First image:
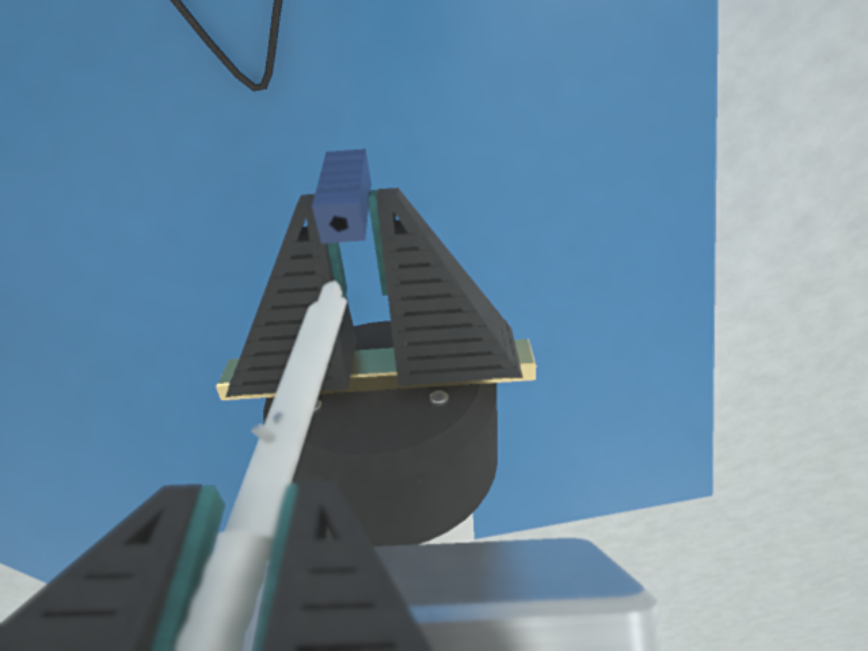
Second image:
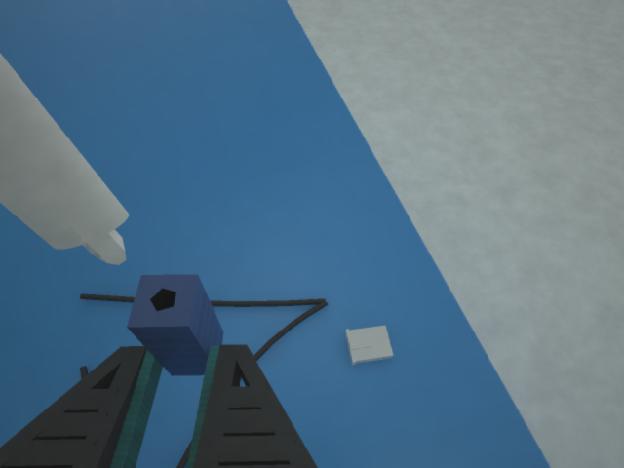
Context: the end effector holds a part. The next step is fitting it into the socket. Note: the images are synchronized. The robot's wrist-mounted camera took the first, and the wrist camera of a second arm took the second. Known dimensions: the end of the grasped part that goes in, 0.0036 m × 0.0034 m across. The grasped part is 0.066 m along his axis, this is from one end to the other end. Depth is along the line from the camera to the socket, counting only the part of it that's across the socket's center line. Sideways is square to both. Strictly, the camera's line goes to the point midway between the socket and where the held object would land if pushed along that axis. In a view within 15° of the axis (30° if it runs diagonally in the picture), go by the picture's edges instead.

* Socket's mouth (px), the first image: (339, 223)
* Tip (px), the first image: (334, 284)
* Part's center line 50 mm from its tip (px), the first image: (243, 549)
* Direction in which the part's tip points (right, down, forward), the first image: [0.09, -0.70, 0.71]
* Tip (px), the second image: (120, 259)
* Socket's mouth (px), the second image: (163, 299)
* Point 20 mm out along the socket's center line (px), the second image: (112, 219)
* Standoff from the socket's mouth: 16.0 mm
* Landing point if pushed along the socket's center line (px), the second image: (160, 316)
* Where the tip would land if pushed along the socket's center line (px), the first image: (342, 235)

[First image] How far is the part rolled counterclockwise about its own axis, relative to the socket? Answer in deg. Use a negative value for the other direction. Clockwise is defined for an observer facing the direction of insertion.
24.4

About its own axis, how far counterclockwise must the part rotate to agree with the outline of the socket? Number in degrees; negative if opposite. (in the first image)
-24.4

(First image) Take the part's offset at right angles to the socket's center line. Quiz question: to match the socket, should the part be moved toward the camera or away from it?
Toward it

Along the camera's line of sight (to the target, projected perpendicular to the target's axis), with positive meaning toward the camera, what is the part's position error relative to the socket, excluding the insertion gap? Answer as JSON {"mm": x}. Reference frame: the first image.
{"mm": -2.7}

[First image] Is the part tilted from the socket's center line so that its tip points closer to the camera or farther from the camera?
Closer

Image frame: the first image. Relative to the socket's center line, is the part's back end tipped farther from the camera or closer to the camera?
Farther

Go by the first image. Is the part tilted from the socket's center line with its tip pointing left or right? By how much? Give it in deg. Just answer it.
Right, 6.3°

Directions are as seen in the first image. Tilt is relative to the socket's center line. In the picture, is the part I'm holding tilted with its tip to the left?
No

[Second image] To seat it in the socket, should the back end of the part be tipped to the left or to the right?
right

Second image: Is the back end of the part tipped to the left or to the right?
left
